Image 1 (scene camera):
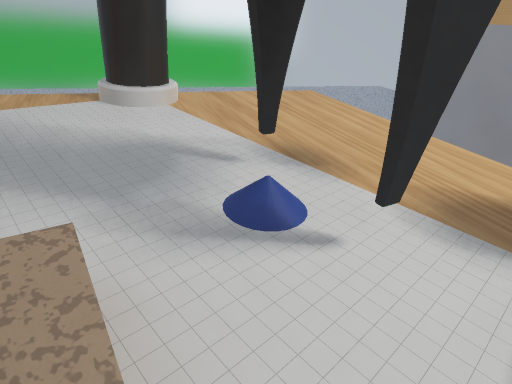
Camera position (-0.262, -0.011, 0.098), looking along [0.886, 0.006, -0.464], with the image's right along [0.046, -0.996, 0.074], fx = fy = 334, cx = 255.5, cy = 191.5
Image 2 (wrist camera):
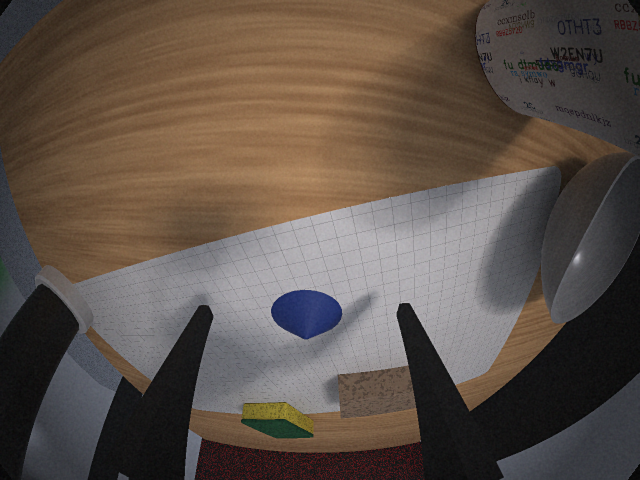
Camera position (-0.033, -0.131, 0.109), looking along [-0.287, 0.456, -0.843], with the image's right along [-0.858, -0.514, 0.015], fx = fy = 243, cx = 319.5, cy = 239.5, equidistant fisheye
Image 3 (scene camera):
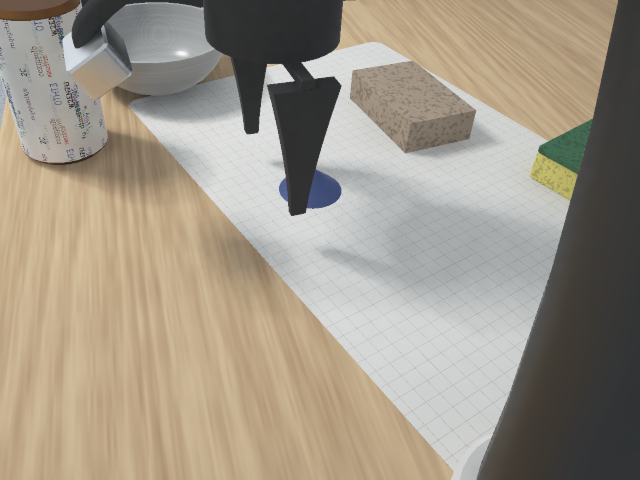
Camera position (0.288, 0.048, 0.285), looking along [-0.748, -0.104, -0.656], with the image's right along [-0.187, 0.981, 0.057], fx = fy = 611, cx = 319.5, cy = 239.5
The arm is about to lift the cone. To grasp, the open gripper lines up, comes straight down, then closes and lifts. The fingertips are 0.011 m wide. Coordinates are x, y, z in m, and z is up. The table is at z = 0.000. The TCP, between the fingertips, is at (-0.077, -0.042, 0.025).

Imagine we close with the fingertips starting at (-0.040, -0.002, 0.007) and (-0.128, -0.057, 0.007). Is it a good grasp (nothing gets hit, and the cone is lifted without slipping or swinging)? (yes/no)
no
